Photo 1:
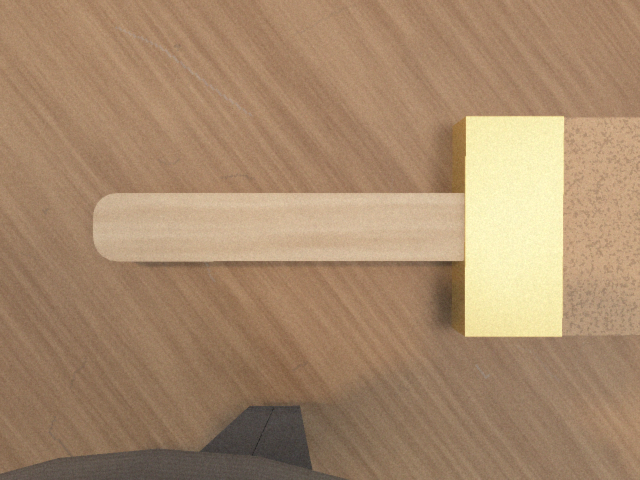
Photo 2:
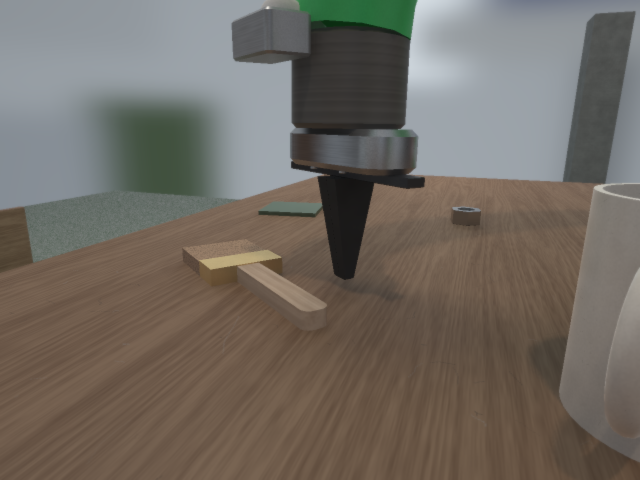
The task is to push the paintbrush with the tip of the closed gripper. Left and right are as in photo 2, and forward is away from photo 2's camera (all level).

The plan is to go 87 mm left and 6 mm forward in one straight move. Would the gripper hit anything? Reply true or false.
true
